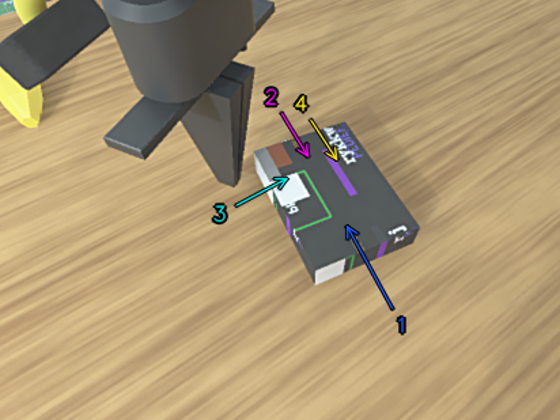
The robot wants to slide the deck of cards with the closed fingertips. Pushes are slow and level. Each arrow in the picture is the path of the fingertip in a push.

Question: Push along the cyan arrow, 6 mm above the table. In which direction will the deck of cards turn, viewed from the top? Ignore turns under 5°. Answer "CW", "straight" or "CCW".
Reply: CW

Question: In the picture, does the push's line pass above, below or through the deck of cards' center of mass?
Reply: Above it

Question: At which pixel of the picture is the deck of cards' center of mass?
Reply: (331, 196)

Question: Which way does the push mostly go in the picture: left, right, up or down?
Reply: right

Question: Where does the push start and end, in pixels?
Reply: From (236, 205) to (286, 178)
